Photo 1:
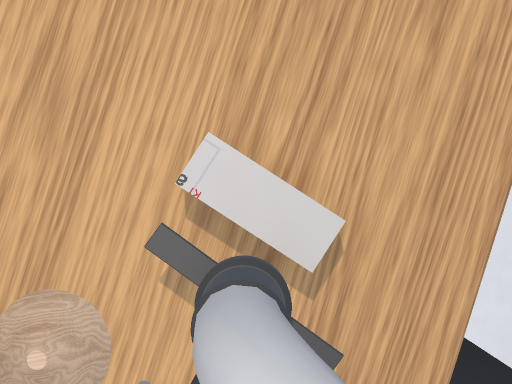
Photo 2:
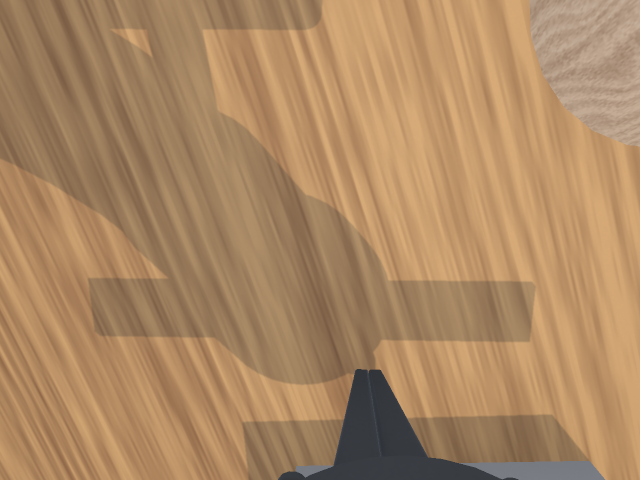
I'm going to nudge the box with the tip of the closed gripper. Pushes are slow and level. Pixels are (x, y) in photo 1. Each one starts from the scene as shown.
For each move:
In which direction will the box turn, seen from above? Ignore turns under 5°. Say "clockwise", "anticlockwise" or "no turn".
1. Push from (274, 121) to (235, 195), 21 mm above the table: anticlockwise
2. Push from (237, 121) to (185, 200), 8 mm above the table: anticlockwise
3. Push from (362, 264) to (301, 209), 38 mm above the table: anticlockwise
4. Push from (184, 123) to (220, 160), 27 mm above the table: no turn
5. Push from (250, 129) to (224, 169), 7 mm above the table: anticlockwise
